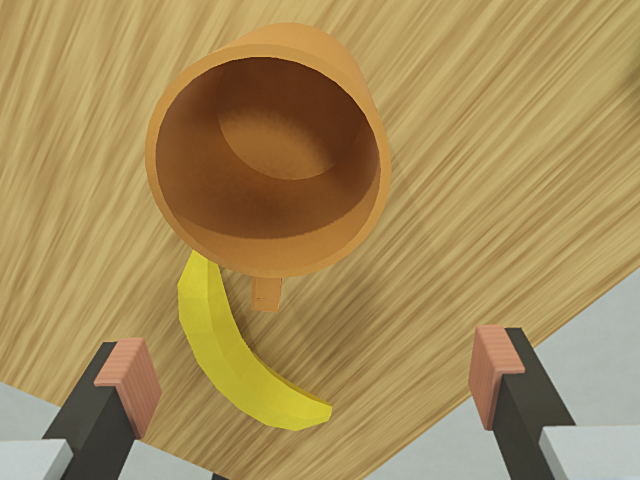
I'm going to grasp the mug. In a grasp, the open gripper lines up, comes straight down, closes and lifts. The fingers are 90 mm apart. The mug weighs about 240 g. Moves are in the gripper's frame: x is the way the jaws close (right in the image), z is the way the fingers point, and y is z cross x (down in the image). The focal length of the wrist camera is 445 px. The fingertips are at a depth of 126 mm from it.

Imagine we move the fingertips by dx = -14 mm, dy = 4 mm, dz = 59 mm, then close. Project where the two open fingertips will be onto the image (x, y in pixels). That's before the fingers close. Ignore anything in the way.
[173, 268] and [393, 258]

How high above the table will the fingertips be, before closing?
82 mm

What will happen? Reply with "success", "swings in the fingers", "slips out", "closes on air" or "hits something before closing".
slips out

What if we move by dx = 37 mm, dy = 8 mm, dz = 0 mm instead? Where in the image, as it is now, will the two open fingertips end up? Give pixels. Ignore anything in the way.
[286, 382] and [601, 373]

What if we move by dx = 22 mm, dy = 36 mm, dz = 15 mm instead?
[254, 406] and [512, 399]

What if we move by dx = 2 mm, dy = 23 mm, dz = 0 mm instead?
[179, 420] and [469, 412]
